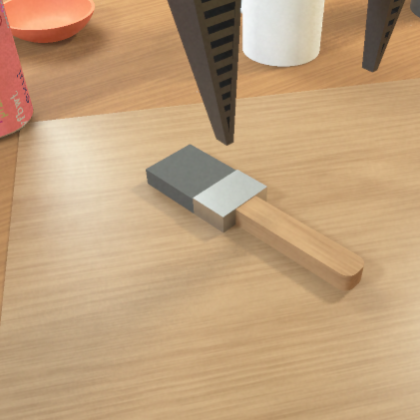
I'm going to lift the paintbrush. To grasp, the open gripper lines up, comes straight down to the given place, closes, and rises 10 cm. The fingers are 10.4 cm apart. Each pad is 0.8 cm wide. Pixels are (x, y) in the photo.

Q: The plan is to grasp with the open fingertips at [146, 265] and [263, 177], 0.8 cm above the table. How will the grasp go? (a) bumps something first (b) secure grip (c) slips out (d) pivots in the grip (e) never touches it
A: b
